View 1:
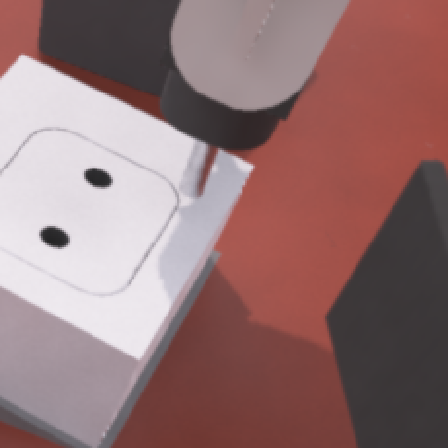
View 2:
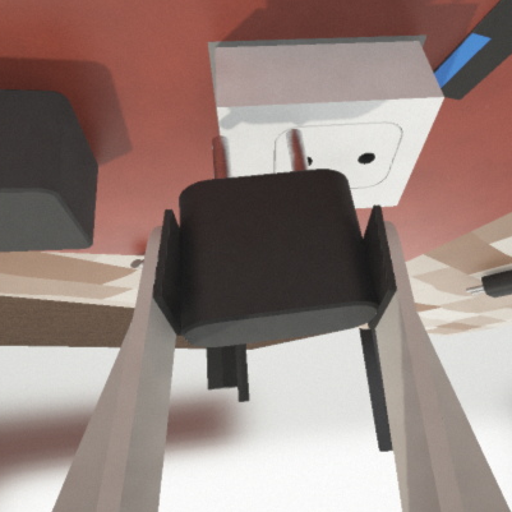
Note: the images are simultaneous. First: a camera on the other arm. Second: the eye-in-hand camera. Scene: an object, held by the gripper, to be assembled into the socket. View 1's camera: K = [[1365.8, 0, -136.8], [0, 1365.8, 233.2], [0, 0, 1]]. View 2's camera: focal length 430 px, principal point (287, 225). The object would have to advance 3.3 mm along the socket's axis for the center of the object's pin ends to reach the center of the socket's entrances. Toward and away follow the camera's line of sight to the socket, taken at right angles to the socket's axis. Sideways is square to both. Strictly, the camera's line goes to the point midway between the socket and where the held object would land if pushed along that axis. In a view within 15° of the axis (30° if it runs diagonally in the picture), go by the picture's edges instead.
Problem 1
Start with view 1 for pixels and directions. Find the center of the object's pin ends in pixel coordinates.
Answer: (207, 161)
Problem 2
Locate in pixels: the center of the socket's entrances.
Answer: (76, 206)
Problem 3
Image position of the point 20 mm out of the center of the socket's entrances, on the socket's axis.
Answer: (110, 119)
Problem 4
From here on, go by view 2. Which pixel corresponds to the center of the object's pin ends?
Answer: (257, 136)
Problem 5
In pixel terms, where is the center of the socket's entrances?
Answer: (335, 160)
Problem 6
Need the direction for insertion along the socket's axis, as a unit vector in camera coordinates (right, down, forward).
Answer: [-0.11, -0.84, 0.53]
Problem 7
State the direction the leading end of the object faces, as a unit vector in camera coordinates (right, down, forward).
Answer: [-0.14, -0.87, 0.48]
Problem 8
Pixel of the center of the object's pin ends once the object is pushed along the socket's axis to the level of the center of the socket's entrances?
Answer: (256, 127)
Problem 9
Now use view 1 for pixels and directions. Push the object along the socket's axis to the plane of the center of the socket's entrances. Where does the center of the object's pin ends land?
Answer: (200, 175)
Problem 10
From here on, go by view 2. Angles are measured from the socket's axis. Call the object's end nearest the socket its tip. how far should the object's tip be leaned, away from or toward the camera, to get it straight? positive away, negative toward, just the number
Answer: +4°
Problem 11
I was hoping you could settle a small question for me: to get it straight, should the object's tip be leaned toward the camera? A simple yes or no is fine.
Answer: No
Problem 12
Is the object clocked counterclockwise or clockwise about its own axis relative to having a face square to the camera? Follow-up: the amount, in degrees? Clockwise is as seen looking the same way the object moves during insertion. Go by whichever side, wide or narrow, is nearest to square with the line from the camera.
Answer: 3° clockwise
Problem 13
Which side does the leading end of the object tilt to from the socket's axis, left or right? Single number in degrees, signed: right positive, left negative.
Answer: -1
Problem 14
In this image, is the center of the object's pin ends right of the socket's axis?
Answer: no
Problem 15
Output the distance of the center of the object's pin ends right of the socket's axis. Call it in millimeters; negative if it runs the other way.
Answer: -20.2
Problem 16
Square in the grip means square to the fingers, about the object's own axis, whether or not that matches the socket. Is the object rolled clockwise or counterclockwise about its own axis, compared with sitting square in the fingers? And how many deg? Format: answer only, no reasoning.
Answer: 0°
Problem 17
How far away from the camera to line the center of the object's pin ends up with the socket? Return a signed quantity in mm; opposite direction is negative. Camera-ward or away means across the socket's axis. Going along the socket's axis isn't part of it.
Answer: 18.8
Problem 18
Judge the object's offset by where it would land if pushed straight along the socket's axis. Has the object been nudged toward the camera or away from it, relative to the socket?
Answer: Toward it
